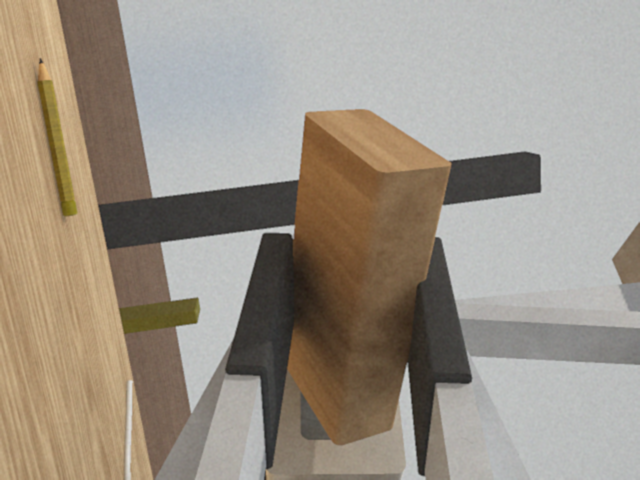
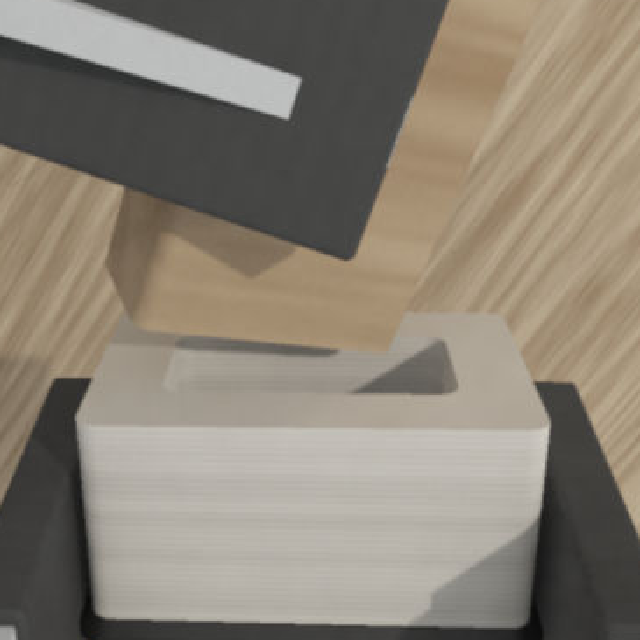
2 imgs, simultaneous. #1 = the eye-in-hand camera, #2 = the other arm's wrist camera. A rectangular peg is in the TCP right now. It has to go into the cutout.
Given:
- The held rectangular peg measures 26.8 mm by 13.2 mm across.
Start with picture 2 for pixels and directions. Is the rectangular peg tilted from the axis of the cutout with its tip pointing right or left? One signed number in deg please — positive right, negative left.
-18.7
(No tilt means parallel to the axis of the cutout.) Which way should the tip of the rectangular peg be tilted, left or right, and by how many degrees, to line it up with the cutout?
Right, 18.7 degrees
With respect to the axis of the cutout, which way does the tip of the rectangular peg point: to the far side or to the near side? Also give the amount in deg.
5.6° to the far side
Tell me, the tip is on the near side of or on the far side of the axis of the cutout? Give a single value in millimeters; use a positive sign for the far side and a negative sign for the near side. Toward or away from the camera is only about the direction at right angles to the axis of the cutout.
0
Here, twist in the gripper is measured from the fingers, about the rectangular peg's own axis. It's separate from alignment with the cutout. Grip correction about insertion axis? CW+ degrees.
+29.3°
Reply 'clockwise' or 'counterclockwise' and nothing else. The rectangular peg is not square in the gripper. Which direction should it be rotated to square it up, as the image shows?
clockwise
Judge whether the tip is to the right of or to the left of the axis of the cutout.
left
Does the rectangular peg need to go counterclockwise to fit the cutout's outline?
No
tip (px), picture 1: (334, 390)
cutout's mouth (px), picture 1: (332, 379)
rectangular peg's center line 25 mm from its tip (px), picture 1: (349, 290)
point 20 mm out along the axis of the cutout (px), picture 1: (337, 328)
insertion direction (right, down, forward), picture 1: [-0.03, 0.66, 0.75]
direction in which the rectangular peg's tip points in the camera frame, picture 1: [-0.10, 0.87, 0.49]
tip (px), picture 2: (248, 305)
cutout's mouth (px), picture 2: (309, 363)
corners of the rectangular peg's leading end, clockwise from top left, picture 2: (101, 256), (340, 286), (393, 354), (134, 329)
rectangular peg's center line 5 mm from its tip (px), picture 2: (264, 260)
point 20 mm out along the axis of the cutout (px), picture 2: (311, 162)
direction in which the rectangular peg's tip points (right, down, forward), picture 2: [-0.30, 0.83, 0.48]
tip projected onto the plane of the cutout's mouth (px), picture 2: (249, 362)
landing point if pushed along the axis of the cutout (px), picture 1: (333, 404)
